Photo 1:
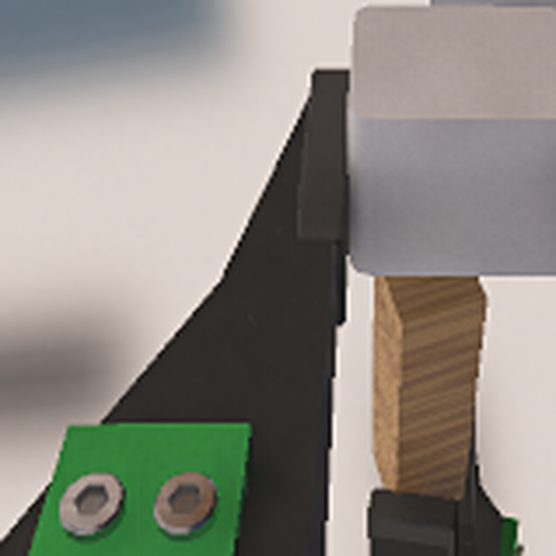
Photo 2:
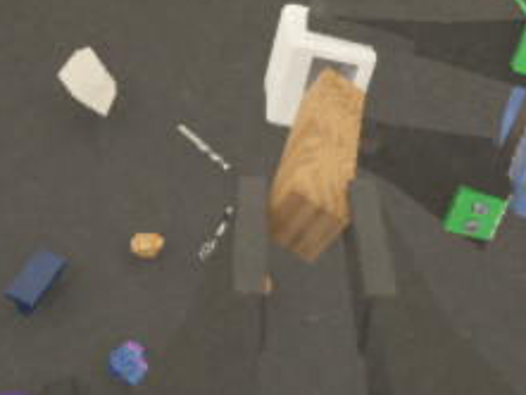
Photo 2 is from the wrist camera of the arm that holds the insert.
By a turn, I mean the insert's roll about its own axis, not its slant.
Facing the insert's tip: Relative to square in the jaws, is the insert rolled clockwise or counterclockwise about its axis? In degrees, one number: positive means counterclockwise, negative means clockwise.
30
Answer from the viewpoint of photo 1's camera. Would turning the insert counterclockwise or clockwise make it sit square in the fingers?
Clockwise
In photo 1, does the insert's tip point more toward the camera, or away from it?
Toward
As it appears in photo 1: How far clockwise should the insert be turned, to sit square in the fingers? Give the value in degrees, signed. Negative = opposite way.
30
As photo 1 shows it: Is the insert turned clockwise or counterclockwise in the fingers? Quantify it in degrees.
Counterclockwise, 30°
